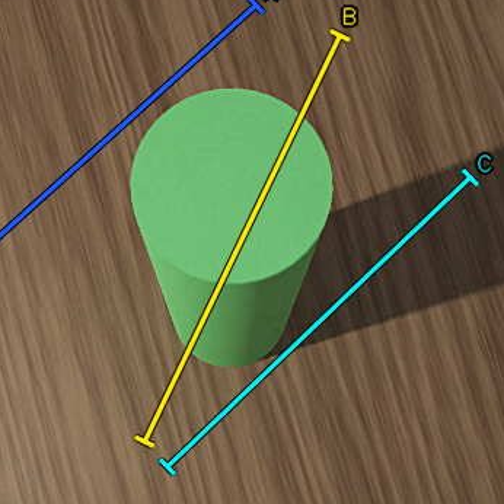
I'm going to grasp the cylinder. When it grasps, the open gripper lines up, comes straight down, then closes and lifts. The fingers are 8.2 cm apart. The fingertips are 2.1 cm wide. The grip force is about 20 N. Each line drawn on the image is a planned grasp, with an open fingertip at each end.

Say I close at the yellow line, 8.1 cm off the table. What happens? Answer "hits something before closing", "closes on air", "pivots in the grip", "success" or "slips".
success
